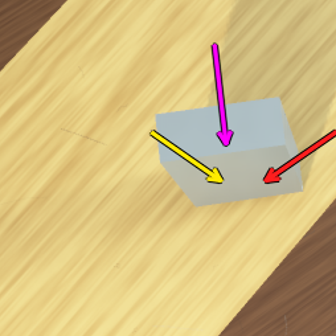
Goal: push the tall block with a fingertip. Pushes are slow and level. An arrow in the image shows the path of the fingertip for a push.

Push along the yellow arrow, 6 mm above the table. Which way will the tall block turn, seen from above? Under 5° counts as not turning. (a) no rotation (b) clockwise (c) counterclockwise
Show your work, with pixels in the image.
The push goes from [152, 133] to [220, 180].
In the image, it goes mostly right.
The center of mass is at [234, 155]. Projected to the push's height, it's at [245, 176].
The push's line passes below the center of mass.
Pushing right, below the center of mass, turns it counterclockwise.
Answer: c
